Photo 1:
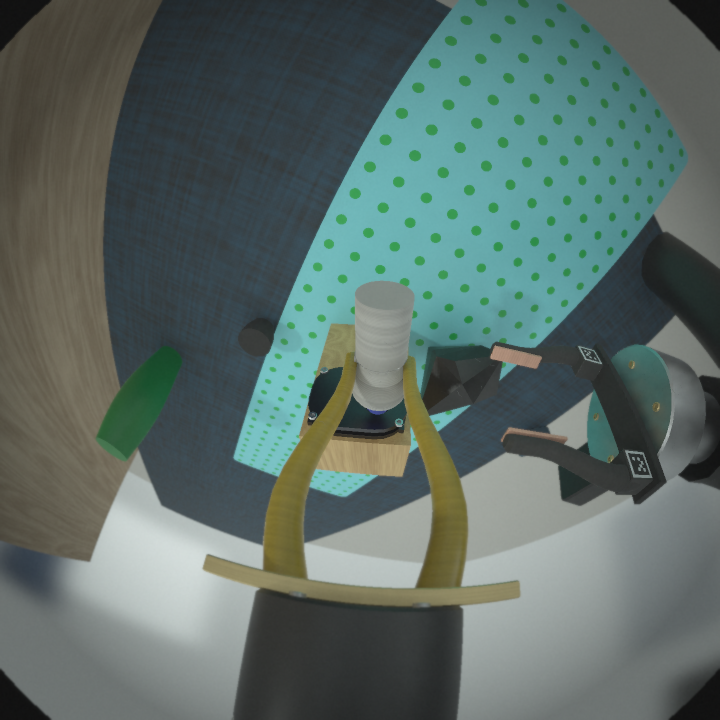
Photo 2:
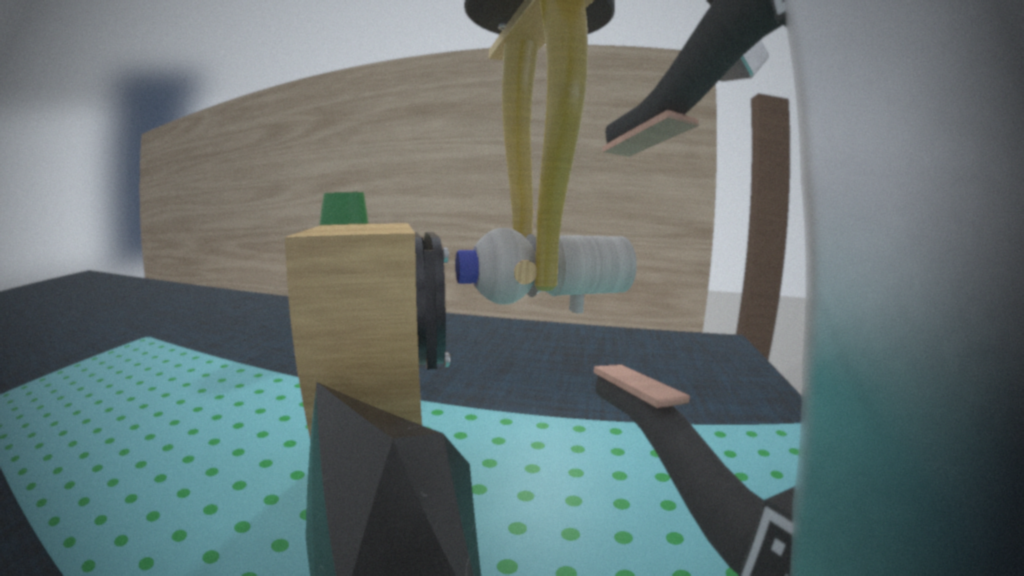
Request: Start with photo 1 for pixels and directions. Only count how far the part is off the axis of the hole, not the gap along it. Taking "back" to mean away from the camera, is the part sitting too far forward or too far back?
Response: too far forward
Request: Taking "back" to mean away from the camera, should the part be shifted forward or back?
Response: back
